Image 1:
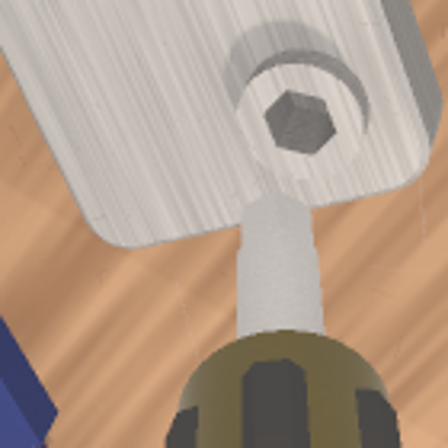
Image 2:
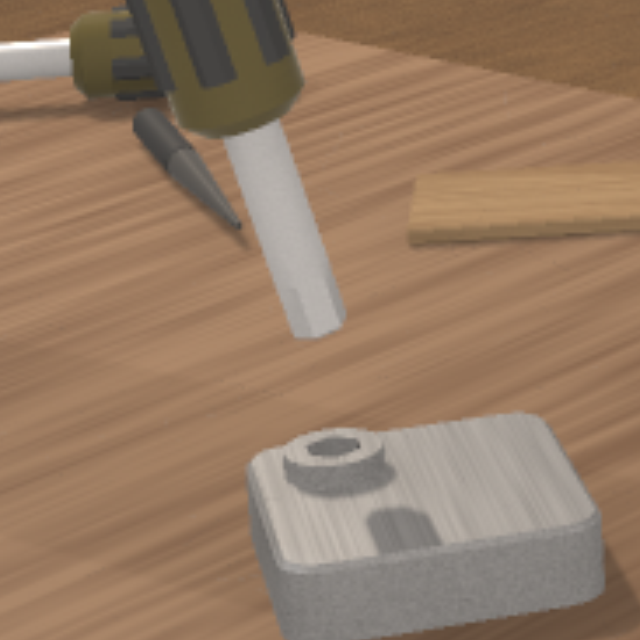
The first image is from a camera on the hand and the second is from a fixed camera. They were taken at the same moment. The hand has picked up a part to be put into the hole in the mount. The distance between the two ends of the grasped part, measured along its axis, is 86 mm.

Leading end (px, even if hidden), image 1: [275, 222]
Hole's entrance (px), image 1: [300, 123]
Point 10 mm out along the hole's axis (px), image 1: [283, 161]
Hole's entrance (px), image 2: [333, 446]
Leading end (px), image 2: [321, 329]
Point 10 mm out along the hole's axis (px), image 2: [329, 391]
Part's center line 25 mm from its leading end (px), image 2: [274, 195]
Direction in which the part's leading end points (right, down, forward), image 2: [0.26, 0.93, 0.27]
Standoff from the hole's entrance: 20 mm
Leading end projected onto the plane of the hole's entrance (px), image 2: [330, 441]
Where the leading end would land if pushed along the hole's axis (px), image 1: [308, 141]
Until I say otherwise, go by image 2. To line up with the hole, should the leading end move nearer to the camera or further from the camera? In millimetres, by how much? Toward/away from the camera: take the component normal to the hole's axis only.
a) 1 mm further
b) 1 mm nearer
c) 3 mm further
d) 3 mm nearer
d
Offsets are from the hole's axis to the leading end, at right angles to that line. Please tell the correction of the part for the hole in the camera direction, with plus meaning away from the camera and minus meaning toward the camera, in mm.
-3 mm
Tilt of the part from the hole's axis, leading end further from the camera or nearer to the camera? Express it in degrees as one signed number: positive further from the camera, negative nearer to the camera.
1
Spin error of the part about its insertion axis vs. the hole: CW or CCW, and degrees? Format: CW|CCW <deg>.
CW 22
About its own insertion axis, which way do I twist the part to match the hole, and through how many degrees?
Counterclockwise, through 22 degrees.
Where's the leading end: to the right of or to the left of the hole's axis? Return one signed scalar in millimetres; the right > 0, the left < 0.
0
